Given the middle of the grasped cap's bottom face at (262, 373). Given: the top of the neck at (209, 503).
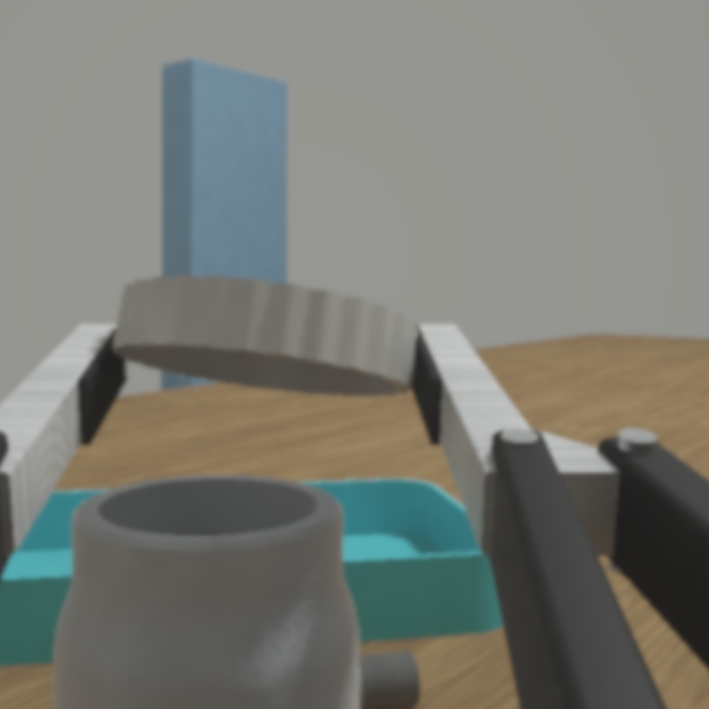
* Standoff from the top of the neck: 24 mm
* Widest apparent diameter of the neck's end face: 259 px
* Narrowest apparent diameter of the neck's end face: 66 px
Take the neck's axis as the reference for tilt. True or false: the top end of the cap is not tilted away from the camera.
False
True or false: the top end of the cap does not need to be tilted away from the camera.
True
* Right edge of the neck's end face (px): (336, 501)
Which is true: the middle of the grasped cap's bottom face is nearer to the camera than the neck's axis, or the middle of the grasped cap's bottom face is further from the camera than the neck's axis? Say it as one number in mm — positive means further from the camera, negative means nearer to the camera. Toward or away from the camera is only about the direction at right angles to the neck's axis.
1
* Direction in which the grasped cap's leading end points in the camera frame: [-0.12, 0.96, -0.26]
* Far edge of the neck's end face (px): (212, 475)
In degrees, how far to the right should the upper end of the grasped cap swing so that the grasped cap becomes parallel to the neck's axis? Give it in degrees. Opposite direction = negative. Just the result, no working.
-8
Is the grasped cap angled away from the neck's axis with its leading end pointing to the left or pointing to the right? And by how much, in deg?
Left, 8°
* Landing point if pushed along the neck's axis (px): (262, 502)
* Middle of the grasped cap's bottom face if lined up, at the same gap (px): (210, 373)
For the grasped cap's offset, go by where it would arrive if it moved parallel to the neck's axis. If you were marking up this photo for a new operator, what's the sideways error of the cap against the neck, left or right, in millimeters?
Right, 10 mm
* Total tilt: 15°
